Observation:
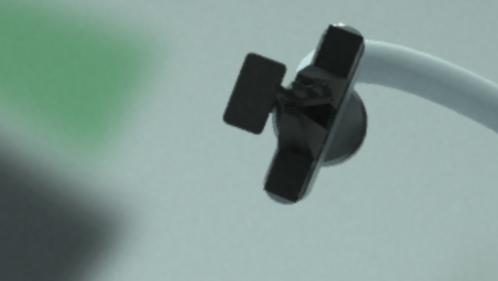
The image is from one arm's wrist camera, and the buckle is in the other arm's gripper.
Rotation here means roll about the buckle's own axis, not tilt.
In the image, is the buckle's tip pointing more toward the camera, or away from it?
Toward
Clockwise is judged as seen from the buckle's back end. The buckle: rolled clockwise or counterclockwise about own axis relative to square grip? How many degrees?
Clockwise, 30°
